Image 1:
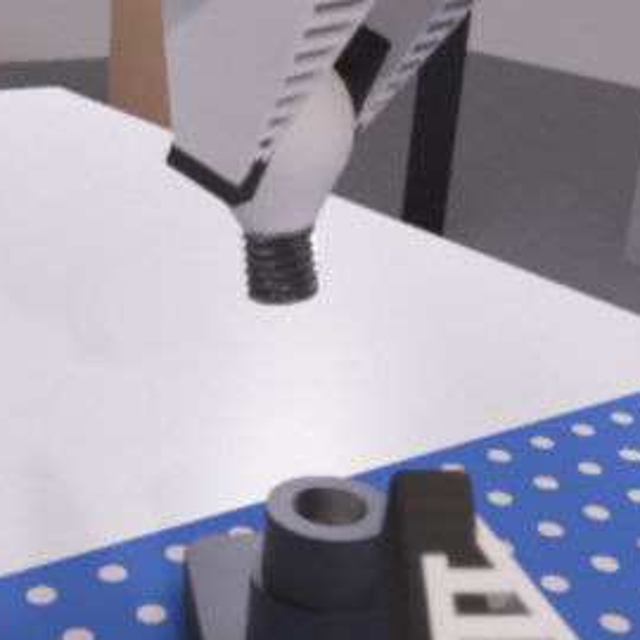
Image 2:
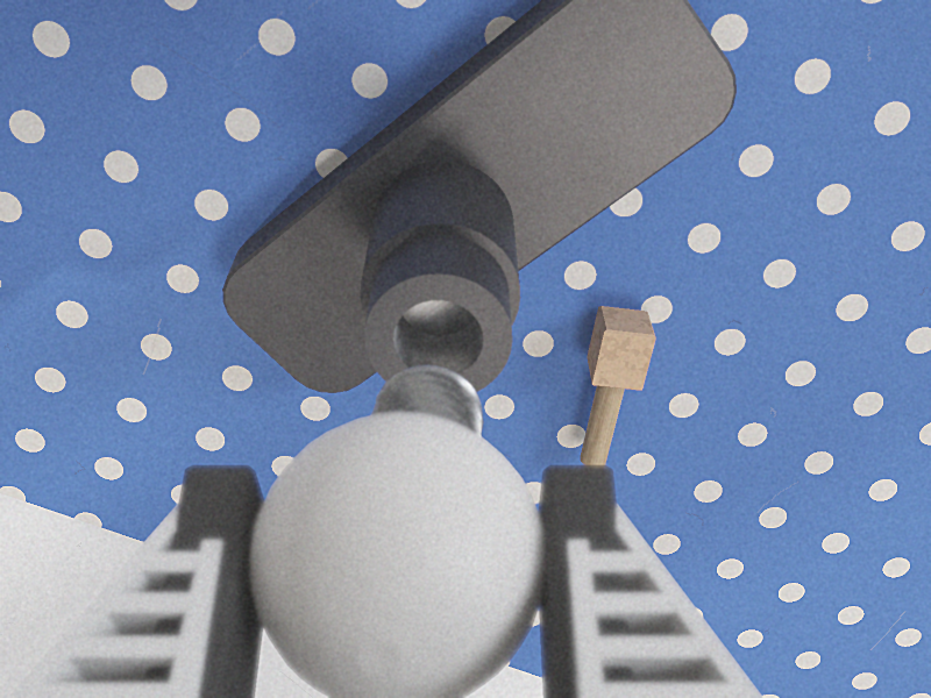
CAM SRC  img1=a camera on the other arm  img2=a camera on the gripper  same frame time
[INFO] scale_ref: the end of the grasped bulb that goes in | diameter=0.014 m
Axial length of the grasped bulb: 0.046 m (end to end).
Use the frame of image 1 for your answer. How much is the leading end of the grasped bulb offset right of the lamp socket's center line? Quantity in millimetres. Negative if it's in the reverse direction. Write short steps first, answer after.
Leading end at [282, 294], lamp socket at [329, 505]
Gap along the axis ≈ 40.4 mm
Pushed straight in, it lands at [267, 485]
Its miss has a component of 63.5 px left
Scale that way ≈ 5.13 px/mm
Offset = 63.5 / 5.13 = 12.4 mm
Answer: -12.4
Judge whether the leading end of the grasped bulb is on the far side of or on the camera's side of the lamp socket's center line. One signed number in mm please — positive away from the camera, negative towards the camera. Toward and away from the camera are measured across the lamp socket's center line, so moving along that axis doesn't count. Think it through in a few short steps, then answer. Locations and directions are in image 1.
Image 1: leading end at [282, 294], lamp socket at [329, 505]
Image 2: leading end at [429, 411], lamp socket at [438, 339]
Let g be the gap along the axis, d the offset away from image 1's camera, and s the offset to the right in image 1
s ≈ -12.4 mm
In image 1 it looks 37.7 mm out along the axis: 0.87 g + 0.5 d + 0.02 s = 37.7
In image 2 it looks -0.7 mm across the axis (right is positive): 0.88 d + 0.47 s = -0.7
Solving: g = 40.3 mm, d = 5.8 mm
Answer: 5.8
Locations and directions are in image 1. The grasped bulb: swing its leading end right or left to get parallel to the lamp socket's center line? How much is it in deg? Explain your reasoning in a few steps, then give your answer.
Leading end at [282, 294]
20 mm back along its center line: [275, 189]
If it were straight, that would be at [291, 189]
The difference has a component of 15.4 px left
At about 5.59 px/mm, that's 15.4 / 5.59 = 2.8 mm
Its back end leans asin(2.8 / 20) = 8° that way, so its leading end points right
Answer: left, 8 degrees
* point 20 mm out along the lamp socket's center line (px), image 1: [339, 412]
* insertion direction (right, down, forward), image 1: [-0.06, 0.92, 0.38]
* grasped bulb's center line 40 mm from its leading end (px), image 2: [388, 615]
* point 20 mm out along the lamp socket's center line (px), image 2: [435, 408]
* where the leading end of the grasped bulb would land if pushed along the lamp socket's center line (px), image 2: [436, 267]
